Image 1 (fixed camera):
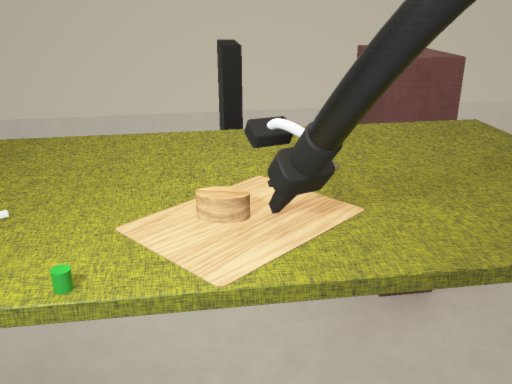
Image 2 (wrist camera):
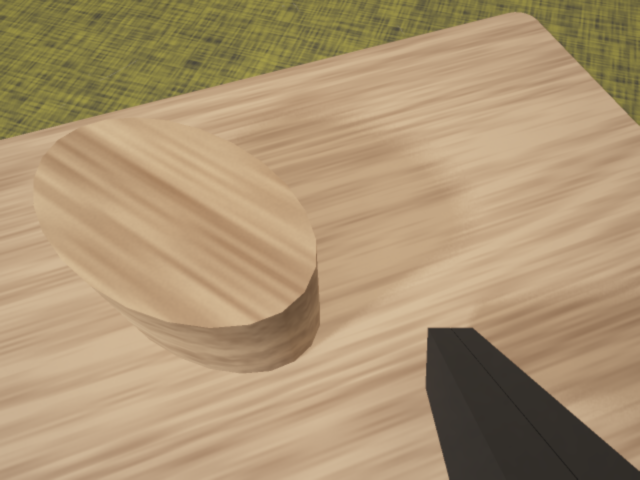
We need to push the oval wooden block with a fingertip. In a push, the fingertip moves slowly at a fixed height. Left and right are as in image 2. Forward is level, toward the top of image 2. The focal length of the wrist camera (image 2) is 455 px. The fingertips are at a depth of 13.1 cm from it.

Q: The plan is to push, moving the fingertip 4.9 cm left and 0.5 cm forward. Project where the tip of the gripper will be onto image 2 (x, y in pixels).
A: (276, 338)

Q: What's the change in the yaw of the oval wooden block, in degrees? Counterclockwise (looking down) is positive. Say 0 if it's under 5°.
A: -8

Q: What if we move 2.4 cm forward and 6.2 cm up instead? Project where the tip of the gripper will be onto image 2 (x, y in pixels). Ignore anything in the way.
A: (499, 144)

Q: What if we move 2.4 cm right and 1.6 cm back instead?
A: (547, 412)

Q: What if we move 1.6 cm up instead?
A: (460, 337)

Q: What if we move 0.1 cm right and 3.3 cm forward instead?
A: (436, 256)
